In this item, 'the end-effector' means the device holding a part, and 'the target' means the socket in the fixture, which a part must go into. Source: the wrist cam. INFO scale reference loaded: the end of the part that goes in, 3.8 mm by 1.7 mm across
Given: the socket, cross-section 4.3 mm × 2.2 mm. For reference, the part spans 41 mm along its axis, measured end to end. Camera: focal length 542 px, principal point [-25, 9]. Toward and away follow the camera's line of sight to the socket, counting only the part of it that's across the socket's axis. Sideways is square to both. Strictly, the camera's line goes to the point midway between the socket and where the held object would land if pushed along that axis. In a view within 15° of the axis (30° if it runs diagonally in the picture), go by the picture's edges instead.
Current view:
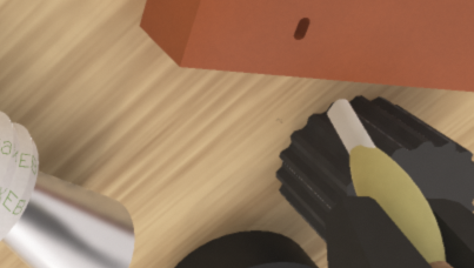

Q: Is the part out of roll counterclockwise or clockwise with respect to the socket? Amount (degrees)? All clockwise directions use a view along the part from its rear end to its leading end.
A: 9 degrees counterclockwise
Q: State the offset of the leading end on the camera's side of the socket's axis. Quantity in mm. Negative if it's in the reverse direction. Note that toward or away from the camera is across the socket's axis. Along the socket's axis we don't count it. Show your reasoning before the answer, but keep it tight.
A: Leading end at [337, 107], socket at [301, 28]
Gap along the axis ≈ 18.5 mm
Pushed straight in, it lands at [258, 49]
Its miss has a component of 19.2 px closer to the camera
Scale that way ≈ 4.72 px/mm
Offset = 19.2 / 4.72 = 4.1 mm
So: +4.1
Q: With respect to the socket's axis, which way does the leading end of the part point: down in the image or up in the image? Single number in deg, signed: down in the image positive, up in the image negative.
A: -21
